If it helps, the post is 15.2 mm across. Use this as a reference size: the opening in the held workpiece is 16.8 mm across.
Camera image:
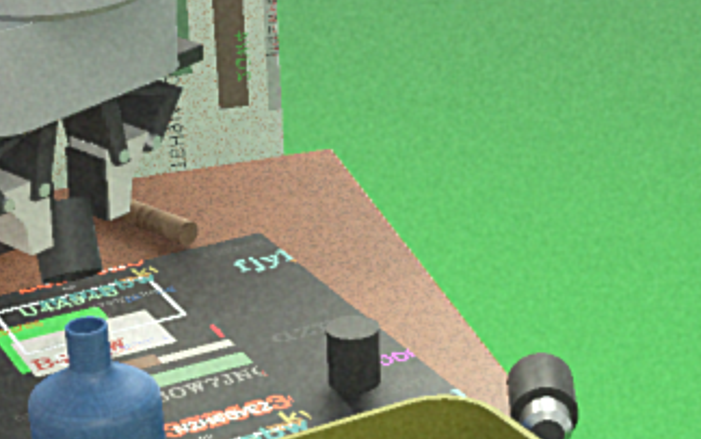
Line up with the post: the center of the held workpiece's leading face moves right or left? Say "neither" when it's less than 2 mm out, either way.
Right

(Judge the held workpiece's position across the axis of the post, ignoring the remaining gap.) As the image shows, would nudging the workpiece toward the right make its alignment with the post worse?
No

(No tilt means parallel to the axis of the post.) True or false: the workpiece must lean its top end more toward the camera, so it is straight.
True

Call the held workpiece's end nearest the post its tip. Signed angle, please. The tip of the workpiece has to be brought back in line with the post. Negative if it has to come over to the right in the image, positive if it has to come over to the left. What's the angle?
5°

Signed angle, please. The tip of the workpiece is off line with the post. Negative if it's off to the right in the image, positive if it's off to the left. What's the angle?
-5°

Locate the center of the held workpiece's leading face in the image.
[72, 276]

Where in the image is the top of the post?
[86, 325]

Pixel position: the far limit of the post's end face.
[84, 316]

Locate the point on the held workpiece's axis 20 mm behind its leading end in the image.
[61, 219]

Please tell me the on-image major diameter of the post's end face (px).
44 px

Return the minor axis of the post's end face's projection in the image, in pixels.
19 px

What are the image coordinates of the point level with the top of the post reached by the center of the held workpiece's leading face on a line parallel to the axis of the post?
[78, 328]

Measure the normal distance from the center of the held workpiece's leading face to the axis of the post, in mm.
3.4 mm
